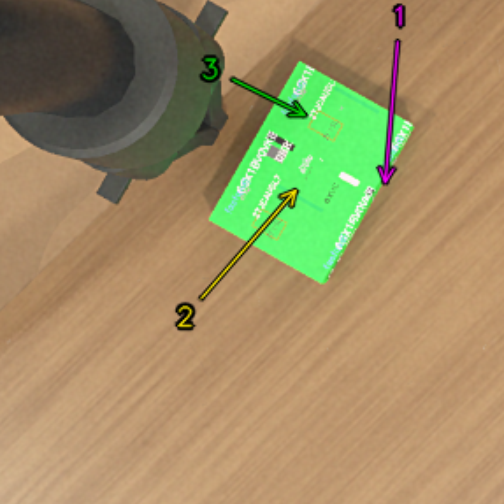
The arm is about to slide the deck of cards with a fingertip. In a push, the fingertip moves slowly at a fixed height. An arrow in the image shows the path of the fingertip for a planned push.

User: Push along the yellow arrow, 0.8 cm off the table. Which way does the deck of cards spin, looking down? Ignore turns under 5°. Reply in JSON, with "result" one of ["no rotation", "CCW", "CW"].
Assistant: {"result": "no rotation"}
